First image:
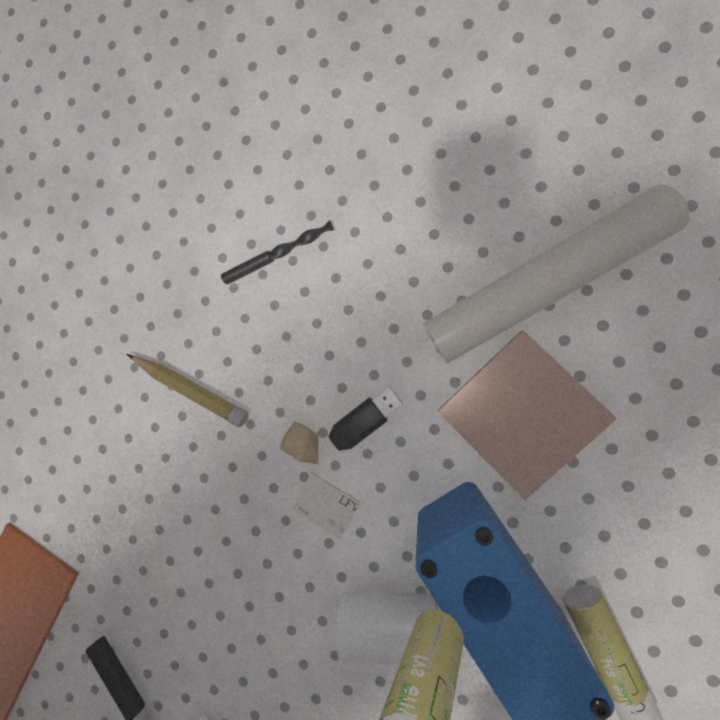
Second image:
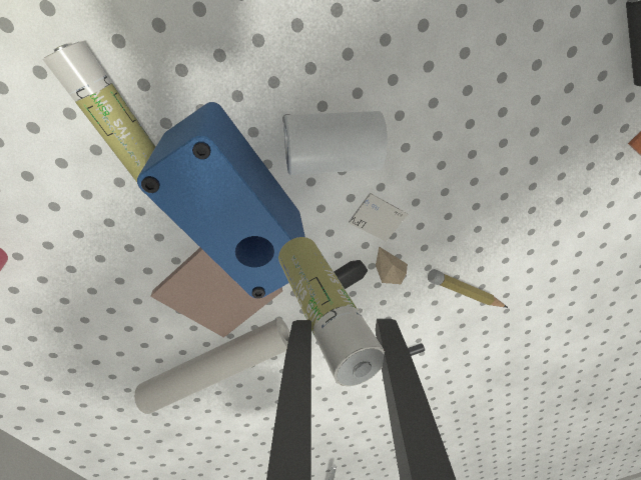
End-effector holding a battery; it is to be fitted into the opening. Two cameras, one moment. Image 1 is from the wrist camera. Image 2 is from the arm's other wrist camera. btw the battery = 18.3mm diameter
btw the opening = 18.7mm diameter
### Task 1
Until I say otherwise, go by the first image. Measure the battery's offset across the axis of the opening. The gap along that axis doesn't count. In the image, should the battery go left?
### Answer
No
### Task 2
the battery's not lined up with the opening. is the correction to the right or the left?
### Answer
to the right
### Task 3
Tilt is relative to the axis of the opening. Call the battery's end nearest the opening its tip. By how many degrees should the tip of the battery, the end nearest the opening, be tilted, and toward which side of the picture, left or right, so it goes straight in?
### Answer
12° to the left
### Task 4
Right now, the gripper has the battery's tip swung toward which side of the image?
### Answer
Right
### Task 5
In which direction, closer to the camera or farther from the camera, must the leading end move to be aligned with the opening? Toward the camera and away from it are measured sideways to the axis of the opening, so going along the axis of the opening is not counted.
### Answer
Closer
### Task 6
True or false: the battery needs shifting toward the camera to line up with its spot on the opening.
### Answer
True
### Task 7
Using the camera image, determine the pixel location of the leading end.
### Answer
(438, 634)
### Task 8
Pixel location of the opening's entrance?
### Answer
(486, 599)
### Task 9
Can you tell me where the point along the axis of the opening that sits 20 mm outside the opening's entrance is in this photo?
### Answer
(496, 633)
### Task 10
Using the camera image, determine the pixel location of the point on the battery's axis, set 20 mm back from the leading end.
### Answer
(427, 674)
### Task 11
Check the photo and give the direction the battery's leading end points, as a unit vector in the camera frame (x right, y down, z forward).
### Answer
[0.37, 0.00, 0.93]
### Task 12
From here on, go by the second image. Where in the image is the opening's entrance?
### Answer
(254, 252)
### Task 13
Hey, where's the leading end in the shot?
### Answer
(297, 253)
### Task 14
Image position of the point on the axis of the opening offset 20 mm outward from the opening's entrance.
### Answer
(255, 278)
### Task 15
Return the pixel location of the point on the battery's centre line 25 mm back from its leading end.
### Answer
(317, 288)
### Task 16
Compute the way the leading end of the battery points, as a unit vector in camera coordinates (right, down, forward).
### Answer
[-0.36, -0.53, 0.77]
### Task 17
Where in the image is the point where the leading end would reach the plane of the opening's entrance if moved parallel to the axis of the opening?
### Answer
(295, 238)
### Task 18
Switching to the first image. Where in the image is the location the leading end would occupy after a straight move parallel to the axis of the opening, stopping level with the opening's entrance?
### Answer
(437, 612)
